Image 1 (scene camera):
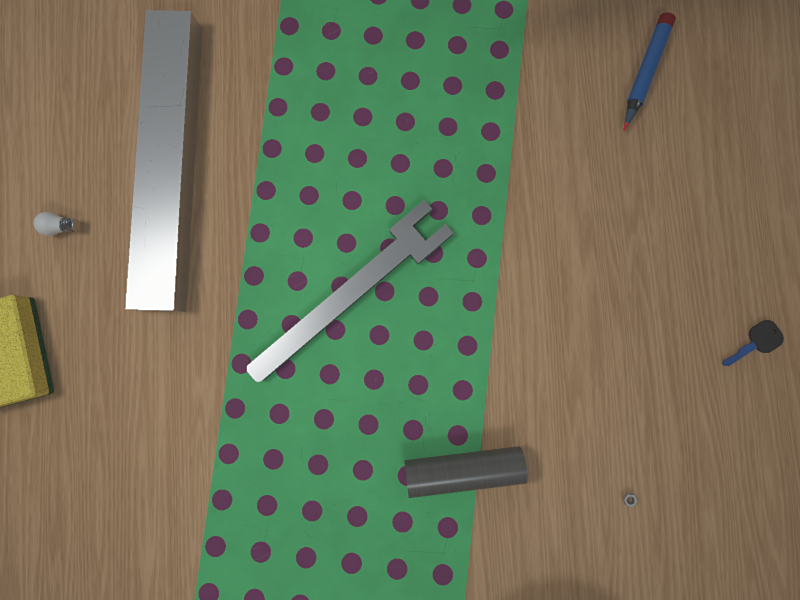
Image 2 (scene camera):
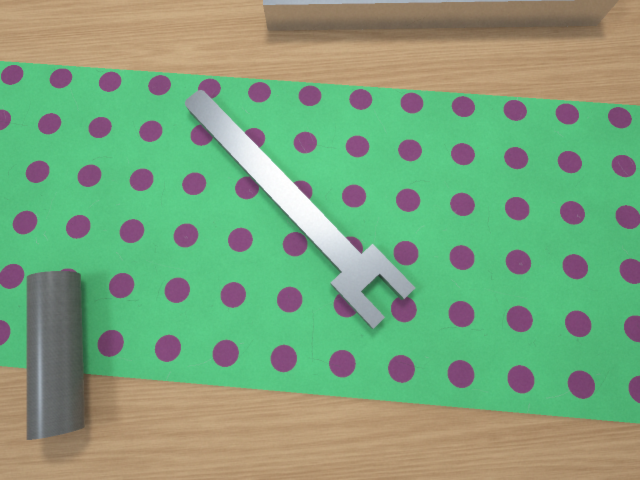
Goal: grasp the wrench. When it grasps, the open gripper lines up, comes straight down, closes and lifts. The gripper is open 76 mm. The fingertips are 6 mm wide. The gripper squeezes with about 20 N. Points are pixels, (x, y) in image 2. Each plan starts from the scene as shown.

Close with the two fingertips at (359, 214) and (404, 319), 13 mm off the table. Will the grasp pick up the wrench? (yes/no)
no

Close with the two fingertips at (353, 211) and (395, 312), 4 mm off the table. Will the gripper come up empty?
No

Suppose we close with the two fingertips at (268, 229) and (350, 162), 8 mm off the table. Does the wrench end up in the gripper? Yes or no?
Yes
